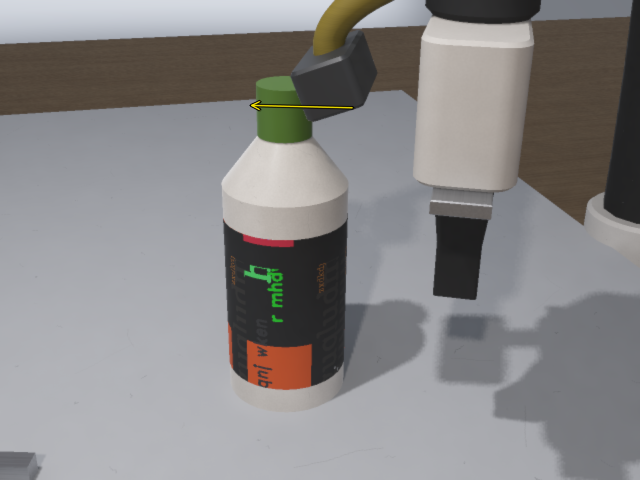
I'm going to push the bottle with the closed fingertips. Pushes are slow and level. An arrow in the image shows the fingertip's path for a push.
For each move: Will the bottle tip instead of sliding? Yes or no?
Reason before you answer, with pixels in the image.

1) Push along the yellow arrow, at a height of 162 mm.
Center of mass: [286, 269]
Path: [352, 107] to [251, 105]
The push is 162 mm up, and the edge of the base is 33 mm past the center of mass.
Tipping takes table friction over about 0.2, and most tables have more.
Answer: Yes
